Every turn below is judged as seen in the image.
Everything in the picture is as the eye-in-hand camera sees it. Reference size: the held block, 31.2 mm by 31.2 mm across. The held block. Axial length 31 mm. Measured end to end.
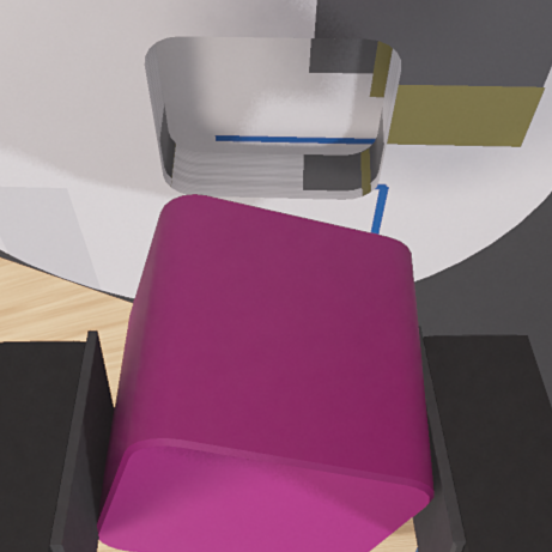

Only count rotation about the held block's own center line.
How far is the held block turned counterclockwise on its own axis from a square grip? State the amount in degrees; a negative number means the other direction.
-17
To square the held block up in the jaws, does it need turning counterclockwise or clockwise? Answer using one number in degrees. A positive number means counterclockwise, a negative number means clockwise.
17
